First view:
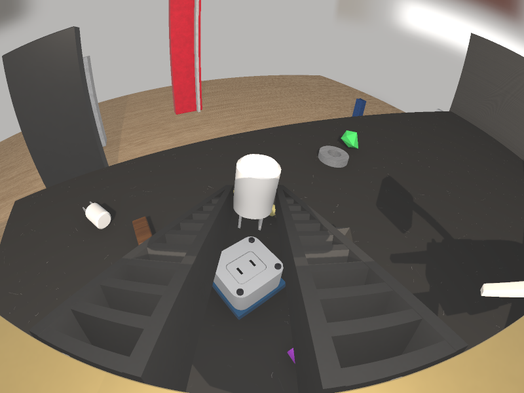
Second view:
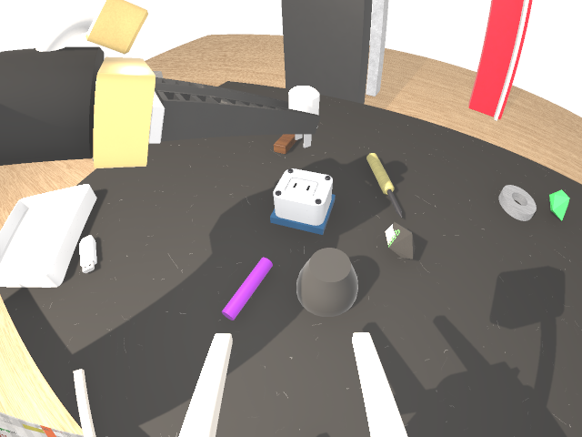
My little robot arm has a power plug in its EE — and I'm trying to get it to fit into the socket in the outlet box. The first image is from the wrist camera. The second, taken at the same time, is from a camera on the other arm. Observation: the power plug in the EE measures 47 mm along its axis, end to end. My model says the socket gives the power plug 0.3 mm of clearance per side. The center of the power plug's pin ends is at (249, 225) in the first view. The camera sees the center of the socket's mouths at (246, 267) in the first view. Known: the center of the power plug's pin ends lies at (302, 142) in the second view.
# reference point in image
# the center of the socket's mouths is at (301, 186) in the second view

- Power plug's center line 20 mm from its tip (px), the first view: (253, 202)
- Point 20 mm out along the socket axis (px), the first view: (246, 252)
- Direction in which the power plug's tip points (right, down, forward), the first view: [-0.14, 0.75, 0.65]
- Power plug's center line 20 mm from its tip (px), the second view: (303, 122)
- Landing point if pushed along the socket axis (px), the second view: (303, 187)
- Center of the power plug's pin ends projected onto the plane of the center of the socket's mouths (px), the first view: (247, 265)
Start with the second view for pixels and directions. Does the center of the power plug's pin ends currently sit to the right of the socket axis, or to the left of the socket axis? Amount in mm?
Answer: 1.6 mm right
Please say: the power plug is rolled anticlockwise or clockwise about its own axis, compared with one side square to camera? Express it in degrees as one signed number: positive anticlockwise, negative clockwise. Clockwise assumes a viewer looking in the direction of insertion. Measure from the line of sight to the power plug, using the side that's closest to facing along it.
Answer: 34
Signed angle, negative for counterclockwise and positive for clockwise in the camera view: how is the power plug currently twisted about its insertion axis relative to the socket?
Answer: 40°
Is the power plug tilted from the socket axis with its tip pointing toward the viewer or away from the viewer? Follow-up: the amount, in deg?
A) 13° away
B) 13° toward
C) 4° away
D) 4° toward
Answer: C
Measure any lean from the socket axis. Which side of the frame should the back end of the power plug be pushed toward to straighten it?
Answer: Left
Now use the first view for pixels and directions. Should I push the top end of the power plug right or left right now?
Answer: Left
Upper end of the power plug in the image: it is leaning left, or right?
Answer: right
